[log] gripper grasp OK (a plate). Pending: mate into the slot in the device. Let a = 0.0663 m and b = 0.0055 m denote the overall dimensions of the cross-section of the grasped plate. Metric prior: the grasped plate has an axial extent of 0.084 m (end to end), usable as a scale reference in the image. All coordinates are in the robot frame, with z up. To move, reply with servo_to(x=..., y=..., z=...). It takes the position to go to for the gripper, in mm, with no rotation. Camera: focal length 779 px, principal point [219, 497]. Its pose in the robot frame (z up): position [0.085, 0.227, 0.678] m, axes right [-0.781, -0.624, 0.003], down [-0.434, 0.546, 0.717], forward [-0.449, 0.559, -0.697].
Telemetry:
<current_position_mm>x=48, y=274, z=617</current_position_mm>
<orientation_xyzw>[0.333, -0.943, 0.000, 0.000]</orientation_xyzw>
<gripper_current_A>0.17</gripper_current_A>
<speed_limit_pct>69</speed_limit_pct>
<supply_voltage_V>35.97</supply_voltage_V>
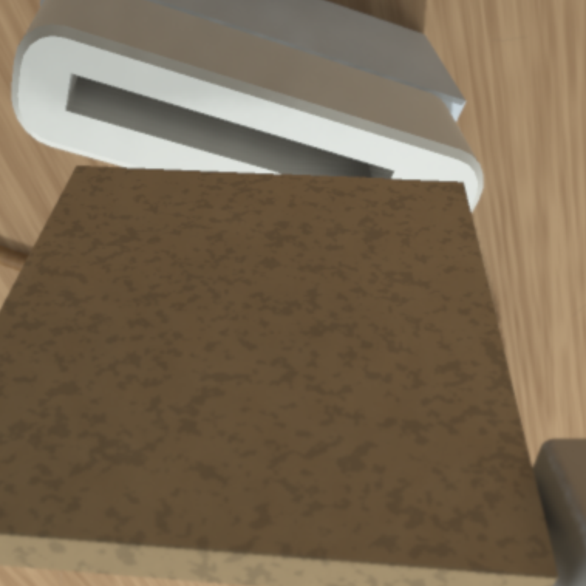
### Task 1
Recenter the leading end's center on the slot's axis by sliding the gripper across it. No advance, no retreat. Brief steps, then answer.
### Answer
Now at x=48, y=274, z=617
Move by x=2, y=6, z=0
x: 48 + 2 = 50
y: 274 + 6 = 280
z: 617 + 0 = 617
Answer: servo_to(x=50, y=280, z=617)
